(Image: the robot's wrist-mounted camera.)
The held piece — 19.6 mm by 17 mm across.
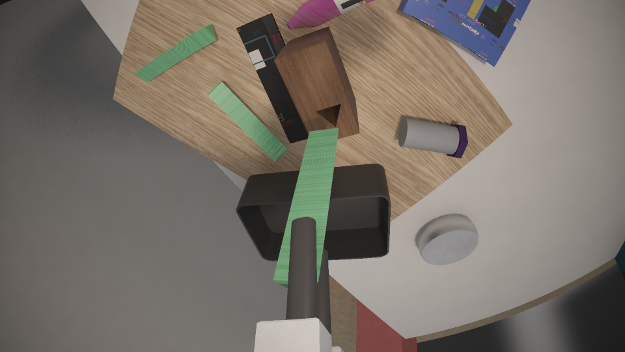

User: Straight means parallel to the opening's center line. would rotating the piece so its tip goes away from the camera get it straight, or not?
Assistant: yes

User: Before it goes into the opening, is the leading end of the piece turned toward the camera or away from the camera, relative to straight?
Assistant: toward

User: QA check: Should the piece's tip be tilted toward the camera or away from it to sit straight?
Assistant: The tip should be tilted 6° away from the camera.

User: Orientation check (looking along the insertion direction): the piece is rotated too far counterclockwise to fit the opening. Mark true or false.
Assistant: False

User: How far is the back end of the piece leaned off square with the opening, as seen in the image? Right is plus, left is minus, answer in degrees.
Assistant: -3°

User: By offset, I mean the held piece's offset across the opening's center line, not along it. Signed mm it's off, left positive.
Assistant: 2 mm

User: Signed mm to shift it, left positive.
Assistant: -2 mm

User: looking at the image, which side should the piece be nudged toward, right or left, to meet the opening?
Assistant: right
